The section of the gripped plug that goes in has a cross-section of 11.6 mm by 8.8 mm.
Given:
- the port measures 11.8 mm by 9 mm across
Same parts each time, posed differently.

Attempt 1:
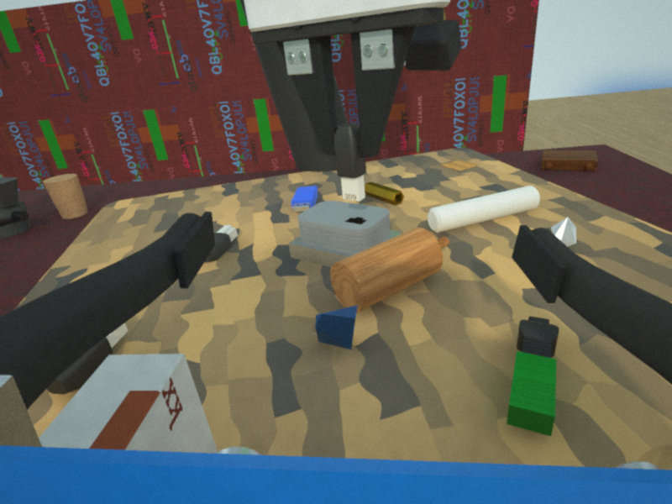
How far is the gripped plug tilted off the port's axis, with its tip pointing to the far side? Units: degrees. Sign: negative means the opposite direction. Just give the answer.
0.0
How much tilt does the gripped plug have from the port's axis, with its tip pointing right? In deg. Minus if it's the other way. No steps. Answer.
0.0
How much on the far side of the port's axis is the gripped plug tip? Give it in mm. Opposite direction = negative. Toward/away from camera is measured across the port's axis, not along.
0.0
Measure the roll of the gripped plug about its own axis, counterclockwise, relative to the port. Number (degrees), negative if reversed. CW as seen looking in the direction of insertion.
0.0
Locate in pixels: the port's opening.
(355,220)

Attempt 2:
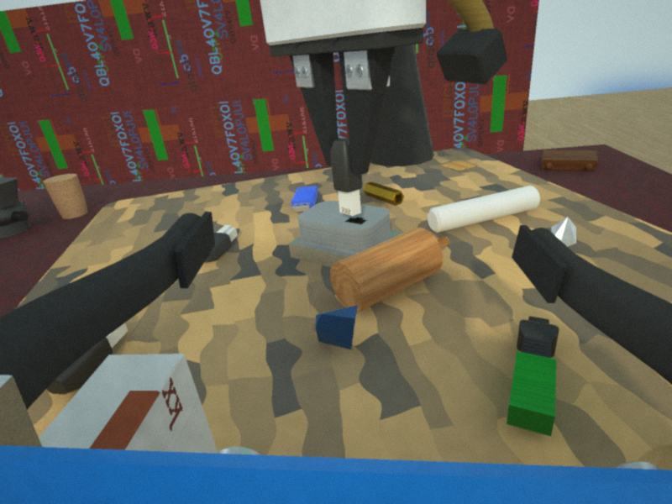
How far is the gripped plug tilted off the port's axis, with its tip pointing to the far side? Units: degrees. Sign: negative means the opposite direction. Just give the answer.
-3.3
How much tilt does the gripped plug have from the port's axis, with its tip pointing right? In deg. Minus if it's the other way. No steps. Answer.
-0.1
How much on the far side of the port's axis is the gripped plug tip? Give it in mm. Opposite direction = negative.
-4.2
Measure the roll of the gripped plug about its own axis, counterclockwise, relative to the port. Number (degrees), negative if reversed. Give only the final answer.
-14.6
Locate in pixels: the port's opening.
(355,220)

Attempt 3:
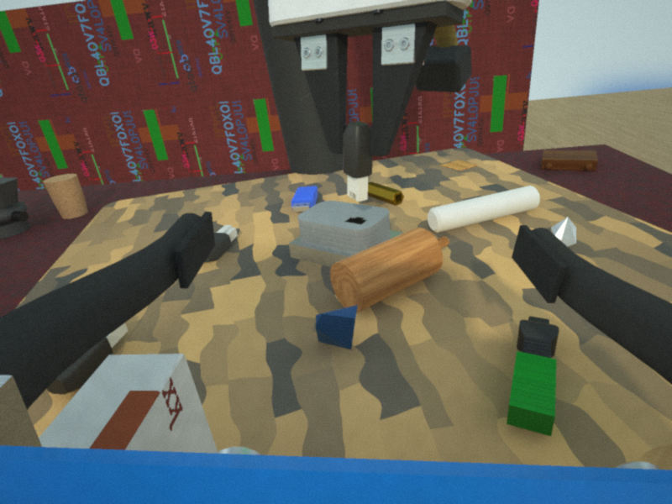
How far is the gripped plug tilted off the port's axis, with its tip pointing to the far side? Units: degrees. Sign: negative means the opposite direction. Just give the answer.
3.2
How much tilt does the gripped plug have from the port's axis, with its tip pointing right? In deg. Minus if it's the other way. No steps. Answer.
-4.8
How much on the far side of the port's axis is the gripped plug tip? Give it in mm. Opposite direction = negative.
-2.0
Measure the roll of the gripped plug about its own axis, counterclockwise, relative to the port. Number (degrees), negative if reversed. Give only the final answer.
-25.1
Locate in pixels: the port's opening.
(355,220)

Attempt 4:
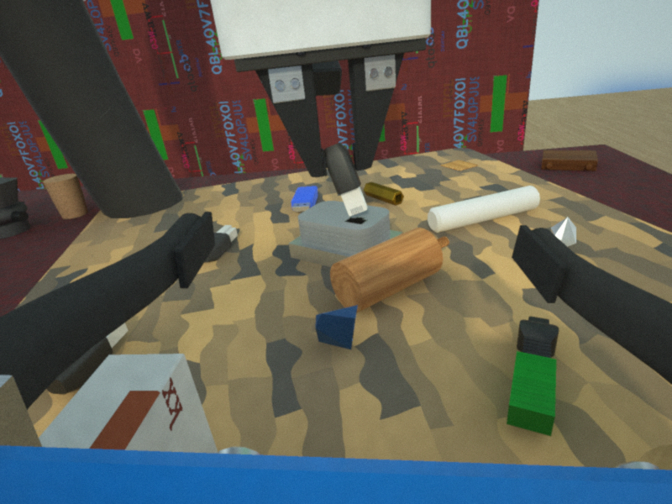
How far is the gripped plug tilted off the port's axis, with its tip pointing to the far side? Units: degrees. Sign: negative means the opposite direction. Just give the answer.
-11.5
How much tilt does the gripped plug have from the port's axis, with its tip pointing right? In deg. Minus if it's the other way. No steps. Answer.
16.6
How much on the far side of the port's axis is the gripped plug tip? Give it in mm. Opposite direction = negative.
3.1
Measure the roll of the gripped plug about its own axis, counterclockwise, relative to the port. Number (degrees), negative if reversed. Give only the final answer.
27.9
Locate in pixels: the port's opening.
(355,220)
